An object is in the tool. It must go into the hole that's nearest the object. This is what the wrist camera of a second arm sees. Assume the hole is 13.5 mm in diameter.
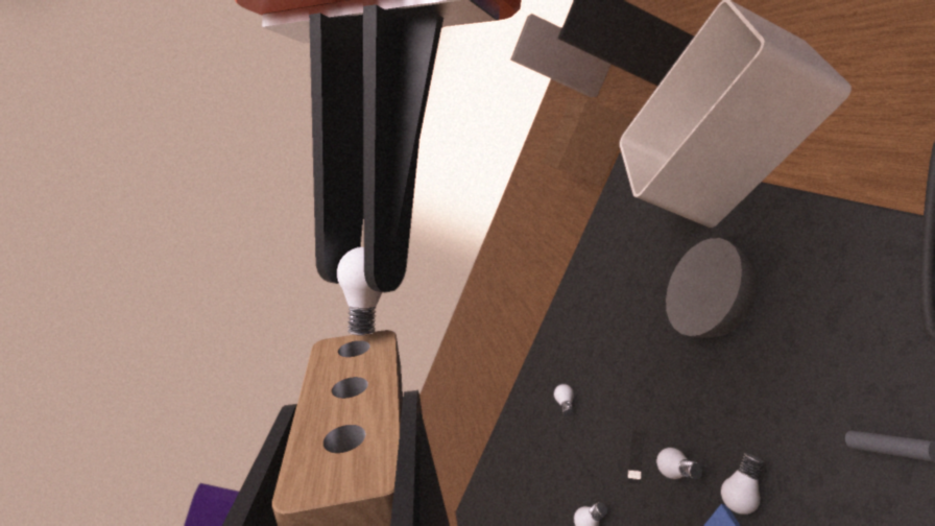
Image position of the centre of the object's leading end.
(361, 332)
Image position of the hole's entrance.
(353, 348)
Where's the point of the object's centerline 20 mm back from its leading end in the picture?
(363, 286)
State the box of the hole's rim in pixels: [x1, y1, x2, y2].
[337, 340, 369, 357]
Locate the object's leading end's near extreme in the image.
(362, 335)
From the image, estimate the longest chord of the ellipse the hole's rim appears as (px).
33 px
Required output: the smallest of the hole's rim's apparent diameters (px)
15 px
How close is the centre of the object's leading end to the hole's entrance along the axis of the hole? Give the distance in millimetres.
4 mm
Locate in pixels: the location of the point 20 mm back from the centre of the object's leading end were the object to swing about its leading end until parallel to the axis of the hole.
(353, 289)
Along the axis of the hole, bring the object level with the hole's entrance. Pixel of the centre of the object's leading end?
(362, 340)
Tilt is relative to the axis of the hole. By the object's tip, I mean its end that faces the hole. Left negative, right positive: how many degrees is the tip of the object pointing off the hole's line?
-12°
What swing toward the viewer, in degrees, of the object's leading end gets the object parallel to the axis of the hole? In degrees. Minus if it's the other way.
-11
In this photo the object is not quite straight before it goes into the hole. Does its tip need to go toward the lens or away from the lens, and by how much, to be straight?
Away from the lens, 11°
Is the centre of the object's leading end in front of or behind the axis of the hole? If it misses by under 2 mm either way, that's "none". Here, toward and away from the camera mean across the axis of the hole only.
Behind
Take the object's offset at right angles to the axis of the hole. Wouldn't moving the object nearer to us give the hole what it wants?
Yes
